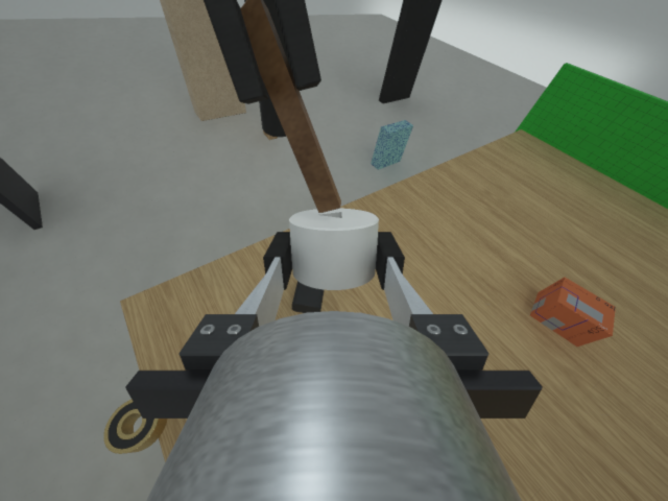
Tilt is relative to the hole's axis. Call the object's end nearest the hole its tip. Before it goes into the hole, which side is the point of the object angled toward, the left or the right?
It's angled toward the right.
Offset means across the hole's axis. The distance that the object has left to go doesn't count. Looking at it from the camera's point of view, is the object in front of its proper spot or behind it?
front
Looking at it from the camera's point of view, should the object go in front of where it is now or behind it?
behind
